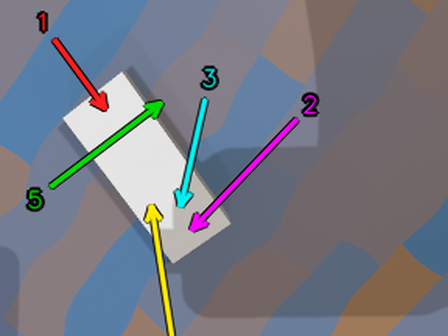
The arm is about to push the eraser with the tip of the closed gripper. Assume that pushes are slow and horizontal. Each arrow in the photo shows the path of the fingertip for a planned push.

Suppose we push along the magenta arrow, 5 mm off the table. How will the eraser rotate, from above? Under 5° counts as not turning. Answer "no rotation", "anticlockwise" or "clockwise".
clockwise
